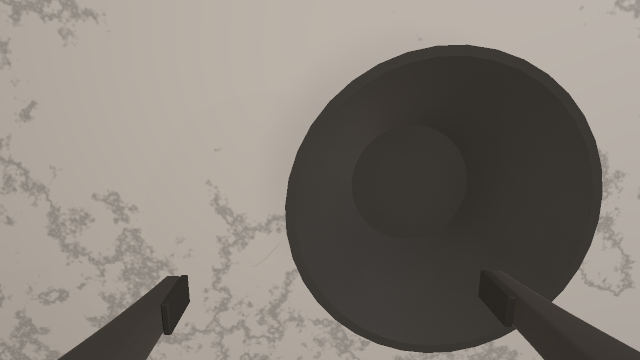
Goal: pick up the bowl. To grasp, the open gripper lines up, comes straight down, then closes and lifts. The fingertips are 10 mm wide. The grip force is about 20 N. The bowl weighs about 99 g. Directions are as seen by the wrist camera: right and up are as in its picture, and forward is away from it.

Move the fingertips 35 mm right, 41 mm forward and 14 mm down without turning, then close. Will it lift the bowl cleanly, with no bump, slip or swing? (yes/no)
no

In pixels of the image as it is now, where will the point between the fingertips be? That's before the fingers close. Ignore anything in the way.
(408, 289)

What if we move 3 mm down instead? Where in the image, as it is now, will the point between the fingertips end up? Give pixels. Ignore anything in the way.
(336, 295)

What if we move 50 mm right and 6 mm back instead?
(484, 290)

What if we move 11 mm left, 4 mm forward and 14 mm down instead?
(306, 320)

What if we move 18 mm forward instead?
(334, 272)

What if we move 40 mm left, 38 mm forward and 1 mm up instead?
(244, 259)

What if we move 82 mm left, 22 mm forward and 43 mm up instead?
(133, 165)

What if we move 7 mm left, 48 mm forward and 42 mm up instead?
(316, 169)
